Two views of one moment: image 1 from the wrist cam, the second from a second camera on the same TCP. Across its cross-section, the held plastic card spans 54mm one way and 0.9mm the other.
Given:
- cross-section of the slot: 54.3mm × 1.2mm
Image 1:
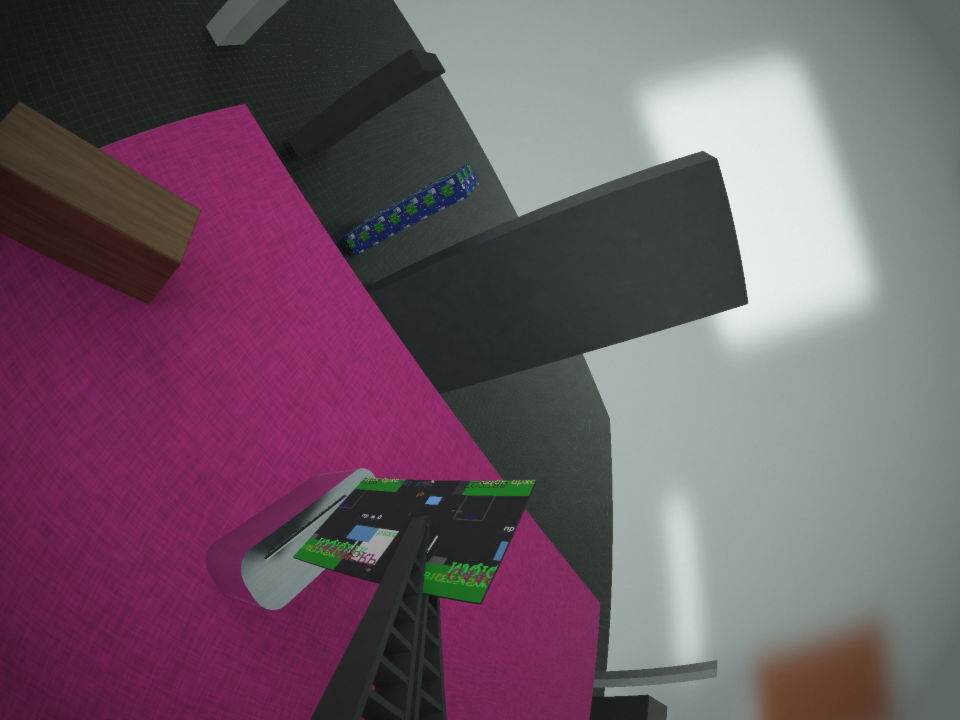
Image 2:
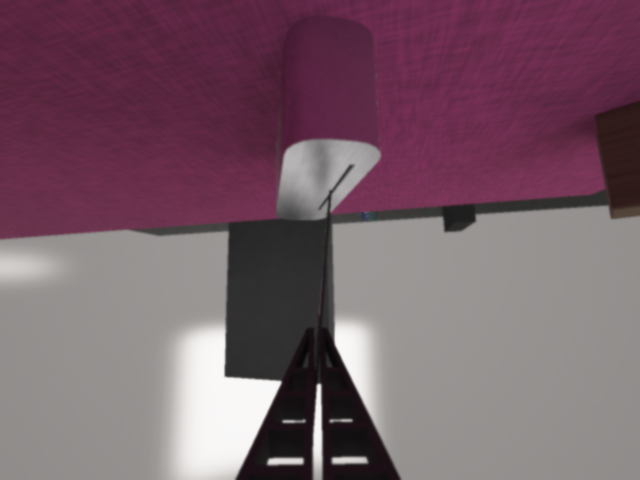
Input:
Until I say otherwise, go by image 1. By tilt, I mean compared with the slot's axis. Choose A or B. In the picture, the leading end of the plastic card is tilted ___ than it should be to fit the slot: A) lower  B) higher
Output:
B
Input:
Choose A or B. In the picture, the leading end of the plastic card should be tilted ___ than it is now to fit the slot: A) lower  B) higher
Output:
A
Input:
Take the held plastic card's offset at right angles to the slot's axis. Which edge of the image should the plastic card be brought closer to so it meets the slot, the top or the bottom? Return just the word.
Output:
bottom
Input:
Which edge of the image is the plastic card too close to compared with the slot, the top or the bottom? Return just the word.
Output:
top
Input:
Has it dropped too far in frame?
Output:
No
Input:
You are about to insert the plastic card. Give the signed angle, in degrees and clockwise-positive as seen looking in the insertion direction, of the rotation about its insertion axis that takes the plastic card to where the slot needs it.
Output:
+10°
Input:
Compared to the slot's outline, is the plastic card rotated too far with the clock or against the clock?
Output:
against
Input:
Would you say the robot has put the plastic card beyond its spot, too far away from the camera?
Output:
Yes
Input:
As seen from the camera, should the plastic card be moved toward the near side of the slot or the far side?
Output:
near
